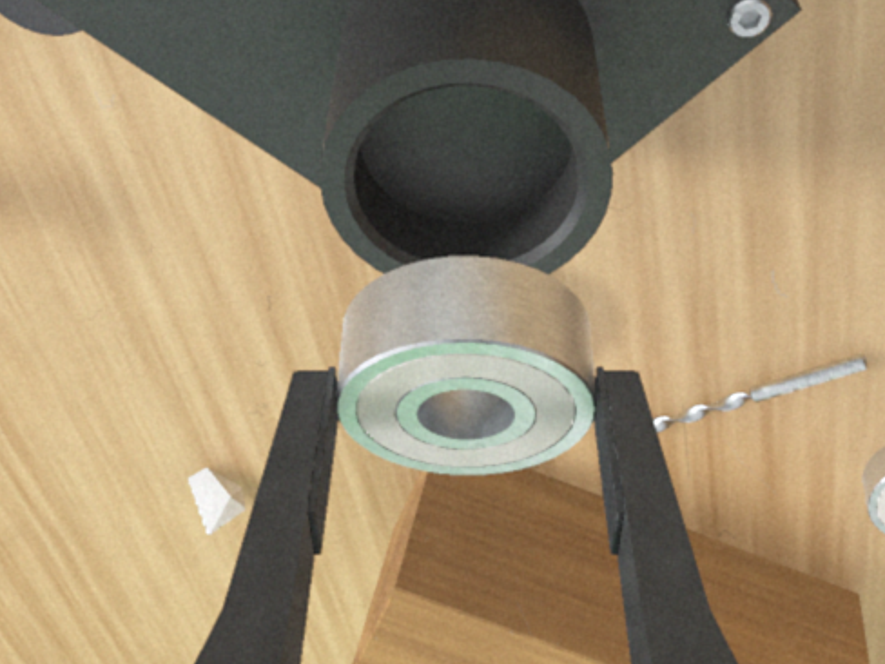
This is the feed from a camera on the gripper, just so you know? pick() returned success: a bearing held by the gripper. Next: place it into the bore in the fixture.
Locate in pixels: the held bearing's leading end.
x=466, y=335

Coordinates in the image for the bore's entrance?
x=466, y=189

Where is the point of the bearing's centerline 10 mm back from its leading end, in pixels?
x=465, y=409

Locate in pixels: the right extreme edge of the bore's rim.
x=579, y=189

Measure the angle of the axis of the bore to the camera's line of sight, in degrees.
38°

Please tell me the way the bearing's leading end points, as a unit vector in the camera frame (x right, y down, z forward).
[0.01, -0.83, 0.56]

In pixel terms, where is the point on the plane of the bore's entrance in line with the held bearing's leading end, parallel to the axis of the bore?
x=467, y=201

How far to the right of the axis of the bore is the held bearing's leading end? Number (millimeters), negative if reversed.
0.2

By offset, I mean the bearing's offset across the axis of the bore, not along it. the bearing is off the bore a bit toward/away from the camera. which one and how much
away, 2.0 mm

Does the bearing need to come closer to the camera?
Yes.

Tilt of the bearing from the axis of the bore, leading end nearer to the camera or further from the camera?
Nearer

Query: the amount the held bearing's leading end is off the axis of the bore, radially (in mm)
2.0 mm
